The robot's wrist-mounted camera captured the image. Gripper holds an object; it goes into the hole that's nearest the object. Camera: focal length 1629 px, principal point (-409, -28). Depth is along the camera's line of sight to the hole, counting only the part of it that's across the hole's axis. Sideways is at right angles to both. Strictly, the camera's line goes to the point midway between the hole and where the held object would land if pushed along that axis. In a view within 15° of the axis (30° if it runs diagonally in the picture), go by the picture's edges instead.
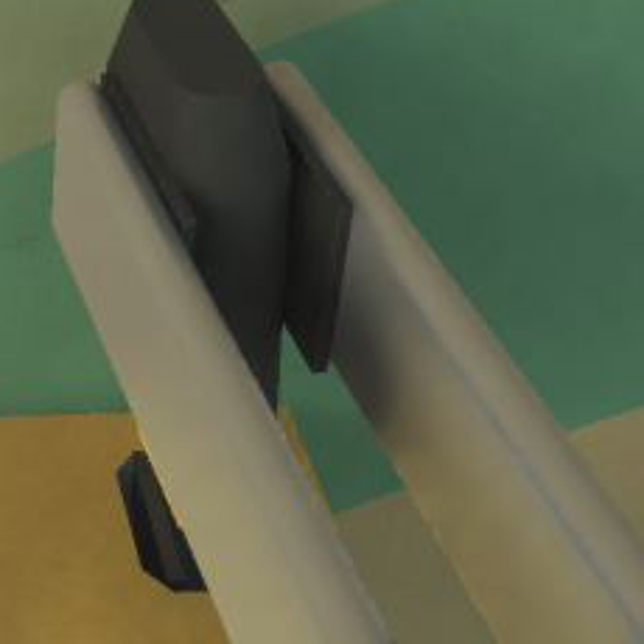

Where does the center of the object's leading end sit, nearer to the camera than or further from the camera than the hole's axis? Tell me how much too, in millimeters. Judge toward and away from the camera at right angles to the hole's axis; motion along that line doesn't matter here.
1.8 mm nearer

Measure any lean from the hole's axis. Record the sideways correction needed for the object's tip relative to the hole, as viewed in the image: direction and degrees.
Left, 2°

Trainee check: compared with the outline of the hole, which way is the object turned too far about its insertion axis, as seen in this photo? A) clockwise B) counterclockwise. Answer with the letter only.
B

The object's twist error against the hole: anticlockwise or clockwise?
The twist error is anticlockwise.

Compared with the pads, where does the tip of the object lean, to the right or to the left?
right
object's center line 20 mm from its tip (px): (190, 281)
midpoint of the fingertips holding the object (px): (168, 144)
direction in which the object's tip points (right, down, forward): [0.16, 0.86, 0.48]
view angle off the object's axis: 43°
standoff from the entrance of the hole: 7.2 mm
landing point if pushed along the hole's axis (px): (181, 539)
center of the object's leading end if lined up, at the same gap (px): (165, 455)
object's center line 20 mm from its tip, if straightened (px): (202, 280)
